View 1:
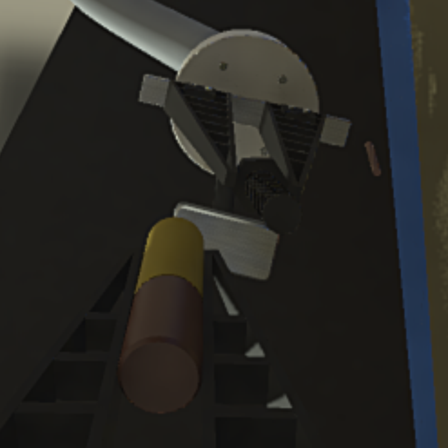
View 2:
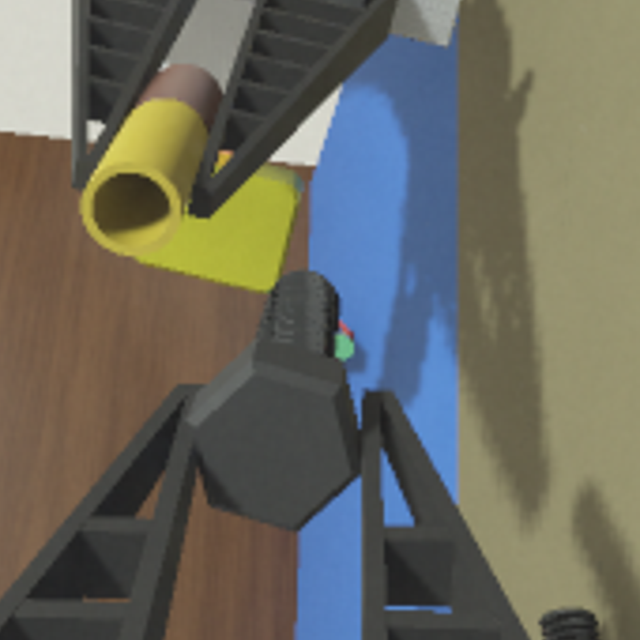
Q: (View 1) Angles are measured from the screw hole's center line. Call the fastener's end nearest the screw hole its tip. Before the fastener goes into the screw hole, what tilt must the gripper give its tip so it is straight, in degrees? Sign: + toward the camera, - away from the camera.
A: -9°
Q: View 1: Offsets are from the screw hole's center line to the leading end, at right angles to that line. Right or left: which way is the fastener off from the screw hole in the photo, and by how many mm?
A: Right, 31.0 mm
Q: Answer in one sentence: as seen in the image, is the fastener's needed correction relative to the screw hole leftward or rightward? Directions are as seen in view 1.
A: Its needed correction is leftward.
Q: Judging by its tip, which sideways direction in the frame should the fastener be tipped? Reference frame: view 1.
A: Left
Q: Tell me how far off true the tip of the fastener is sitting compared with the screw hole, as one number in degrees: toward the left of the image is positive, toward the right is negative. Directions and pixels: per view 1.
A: -4°
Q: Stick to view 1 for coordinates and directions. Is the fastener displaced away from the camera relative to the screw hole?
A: No
